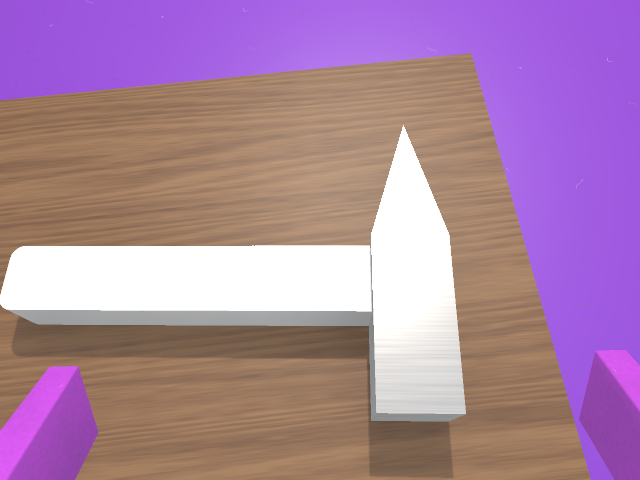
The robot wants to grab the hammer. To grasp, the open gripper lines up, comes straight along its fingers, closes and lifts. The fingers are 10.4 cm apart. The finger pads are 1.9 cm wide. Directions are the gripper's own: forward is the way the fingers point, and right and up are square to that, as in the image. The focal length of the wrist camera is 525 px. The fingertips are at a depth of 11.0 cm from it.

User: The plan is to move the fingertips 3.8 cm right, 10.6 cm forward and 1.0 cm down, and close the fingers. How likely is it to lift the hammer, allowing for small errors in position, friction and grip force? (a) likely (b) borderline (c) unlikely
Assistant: b

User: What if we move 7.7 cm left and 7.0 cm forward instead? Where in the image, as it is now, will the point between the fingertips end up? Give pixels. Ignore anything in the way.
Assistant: [96, 251]

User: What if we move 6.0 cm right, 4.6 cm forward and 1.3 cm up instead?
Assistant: [548, 232]
